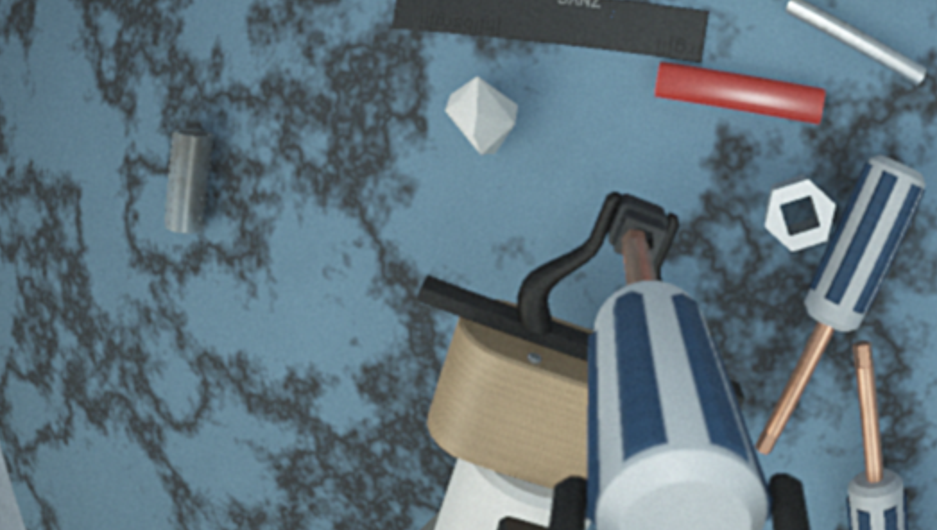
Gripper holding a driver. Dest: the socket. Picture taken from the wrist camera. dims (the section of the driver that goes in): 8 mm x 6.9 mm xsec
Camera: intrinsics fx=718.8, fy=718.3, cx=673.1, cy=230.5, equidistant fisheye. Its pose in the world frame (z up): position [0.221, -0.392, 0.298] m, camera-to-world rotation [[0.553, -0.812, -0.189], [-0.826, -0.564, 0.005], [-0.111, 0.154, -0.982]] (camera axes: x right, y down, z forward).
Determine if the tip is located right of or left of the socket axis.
Left

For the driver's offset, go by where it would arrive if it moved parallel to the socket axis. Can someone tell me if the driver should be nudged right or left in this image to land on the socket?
It should be nudged right.

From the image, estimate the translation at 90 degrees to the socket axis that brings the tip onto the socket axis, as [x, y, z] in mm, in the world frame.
[0.4, -1.9, -0.5]

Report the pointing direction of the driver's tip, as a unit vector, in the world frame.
[0.00, 0.25, -0.97]

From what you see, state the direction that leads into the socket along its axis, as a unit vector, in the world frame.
[0.00, 0.25, -0.97]

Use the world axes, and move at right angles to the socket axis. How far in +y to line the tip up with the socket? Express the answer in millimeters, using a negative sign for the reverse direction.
-1.9

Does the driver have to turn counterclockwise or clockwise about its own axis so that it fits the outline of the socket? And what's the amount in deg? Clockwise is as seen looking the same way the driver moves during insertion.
10 deg clockwise

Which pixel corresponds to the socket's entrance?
[640, 242]

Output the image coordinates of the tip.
[634, 240]

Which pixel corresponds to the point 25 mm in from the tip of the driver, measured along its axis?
[638, 267]

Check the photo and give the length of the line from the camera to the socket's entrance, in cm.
22.3 cm

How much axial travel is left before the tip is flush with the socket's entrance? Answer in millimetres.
0.1 mm

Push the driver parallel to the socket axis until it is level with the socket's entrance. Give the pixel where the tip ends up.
[634, 239]

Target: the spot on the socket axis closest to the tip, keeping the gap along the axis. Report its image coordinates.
[640, 242]
